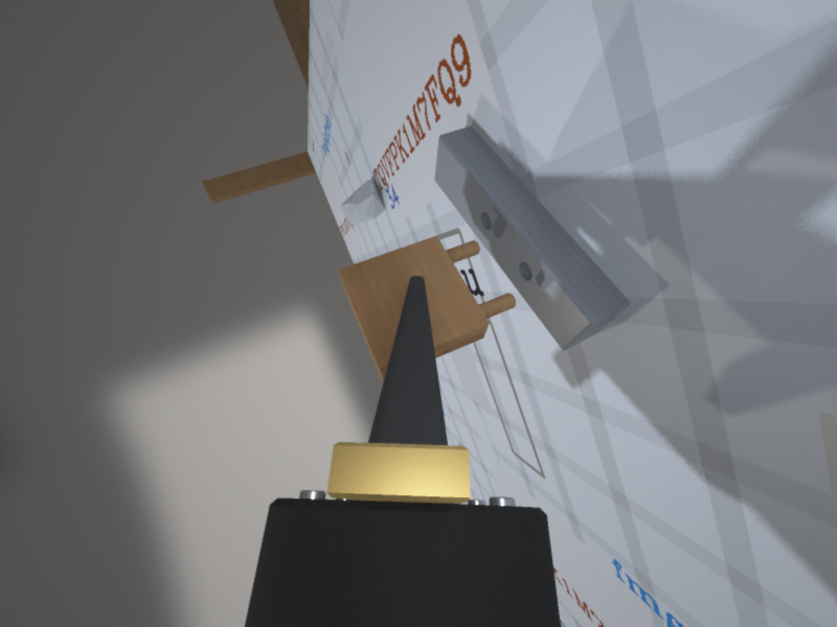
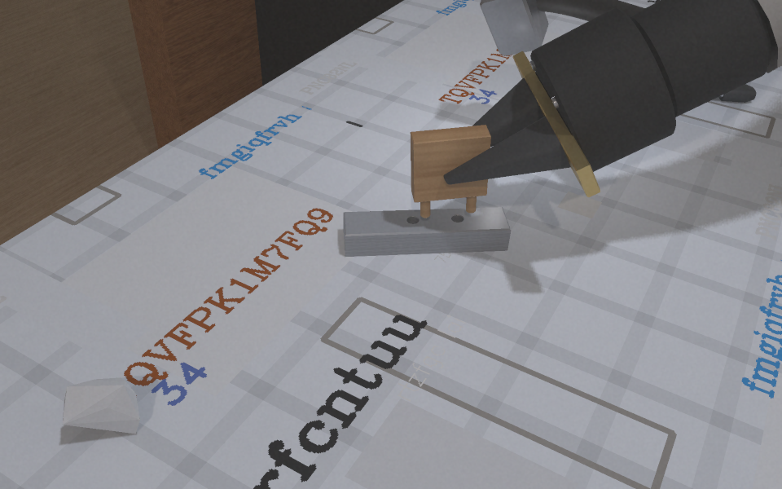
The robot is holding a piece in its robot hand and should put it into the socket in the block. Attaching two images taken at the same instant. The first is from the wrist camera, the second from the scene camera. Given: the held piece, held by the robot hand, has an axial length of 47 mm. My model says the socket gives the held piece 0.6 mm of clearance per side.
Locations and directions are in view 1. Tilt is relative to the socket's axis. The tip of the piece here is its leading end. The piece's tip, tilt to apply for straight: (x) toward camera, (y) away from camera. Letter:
y
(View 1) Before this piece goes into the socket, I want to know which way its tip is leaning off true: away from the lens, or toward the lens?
Toward the lens
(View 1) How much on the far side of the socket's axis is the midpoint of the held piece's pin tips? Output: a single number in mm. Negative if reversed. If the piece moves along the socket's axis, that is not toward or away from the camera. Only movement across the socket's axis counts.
1.1
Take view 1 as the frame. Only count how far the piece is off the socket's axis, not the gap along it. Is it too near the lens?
No
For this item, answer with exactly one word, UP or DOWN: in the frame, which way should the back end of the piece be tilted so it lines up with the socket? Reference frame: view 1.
DOWN
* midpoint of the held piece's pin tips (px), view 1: (494, 272)
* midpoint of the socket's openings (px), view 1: (504, 245)
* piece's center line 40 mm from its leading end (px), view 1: (380, 315)
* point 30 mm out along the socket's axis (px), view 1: (424, 278)
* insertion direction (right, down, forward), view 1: [0.88, -0.39, 0.25]
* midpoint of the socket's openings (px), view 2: (435, 219)
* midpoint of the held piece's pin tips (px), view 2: (448, 213)
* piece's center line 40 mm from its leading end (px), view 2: (450, 146)
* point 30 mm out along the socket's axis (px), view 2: (439, 169)
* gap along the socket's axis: 6.5 mm
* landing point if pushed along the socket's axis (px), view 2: (447, 223)
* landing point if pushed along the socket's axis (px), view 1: (510, 264)
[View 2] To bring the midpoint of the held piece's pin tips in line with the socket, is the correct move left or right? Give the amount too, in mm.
left, 6.3 mm
